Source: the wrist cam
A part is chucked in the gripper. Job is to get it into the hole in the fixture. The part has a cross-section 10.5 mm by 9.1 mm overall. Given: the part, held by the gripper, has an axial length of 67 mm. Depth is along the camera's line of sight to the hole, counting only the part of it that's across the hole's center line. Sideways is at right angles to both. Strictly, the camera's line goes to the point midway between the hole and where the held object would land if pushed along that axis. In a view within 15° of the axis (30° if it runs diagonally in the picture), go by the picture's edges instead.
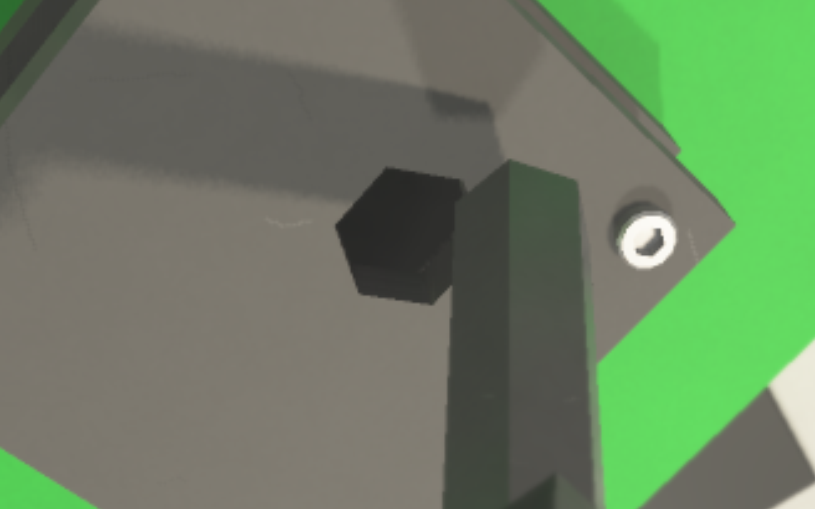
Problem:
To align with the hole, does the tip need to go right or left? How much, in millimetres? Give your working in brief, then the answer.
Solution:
Tip at (523, 223), hole at (410, 238)
Gap along the axis ≈ 8.0 mm
Pushed straight in, it lands at (500, 180)
Its miss has a component of 106.3 px right
Scale that way ≈ 12.93 px/mm
Offset = 106.3 / 12.93 = 8.2 mm
Answer: Left, 8.2 mm
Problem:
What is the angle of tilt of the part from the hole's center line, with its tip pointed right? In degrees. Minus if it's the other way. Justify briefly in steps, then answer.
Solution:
Tip at (523, 223)
30 mm back along its center line: (525, 473)
If it were straight, that would be at (628, 428)
The difference has a component of 111.7 px left
At about 16.37 px/mm, that's 111.7 / 16.37 = 6.8 mm
Its back end leans asin(6.8 / 30) = 13° that way, so its tip points right
Answer: 13
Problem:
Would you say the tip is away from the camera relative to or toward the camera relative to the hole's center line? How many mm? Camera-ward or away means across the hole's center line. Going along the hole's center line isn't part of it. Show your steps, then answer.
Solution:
Tip at (523, 223), hole at (410, 238)
Gap along the axis ≈ 8.0 mm
Pushed straight in, it lands at (500, 180)
Its miss has a component of 12.7 px toward the camera
Scale that way ≈ 12.05 px/mm
Offset = 12.7 / 12.05 = 1.1 mm
Answer: Toward, 1.1 mm
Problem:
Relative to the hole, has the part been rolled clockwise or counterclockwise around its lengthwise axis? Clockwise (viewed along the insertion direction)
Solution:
Clockwise
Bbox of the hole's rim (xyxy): [337, 168, 481, 304]
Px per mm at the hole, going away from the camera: 12.0
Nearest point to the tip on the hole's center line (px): (428, 283)
